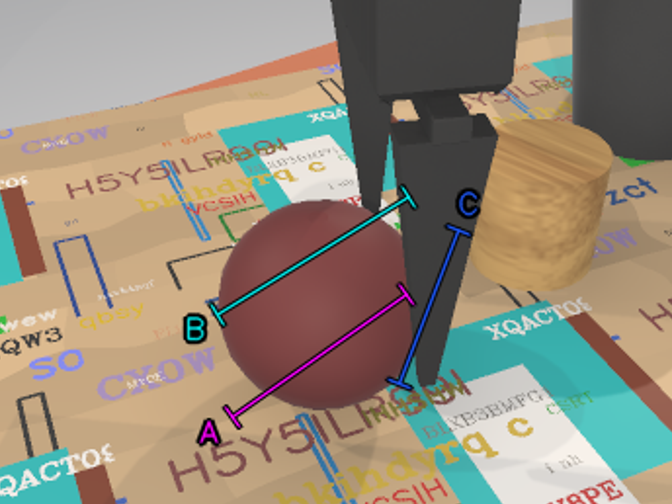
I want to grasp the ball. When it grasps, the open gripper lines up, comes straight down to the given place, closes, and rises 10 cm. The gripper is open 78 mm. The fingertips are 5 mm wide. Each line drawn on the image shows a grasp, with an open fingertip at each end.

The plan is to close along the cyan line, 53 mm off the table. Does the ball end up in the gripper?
No
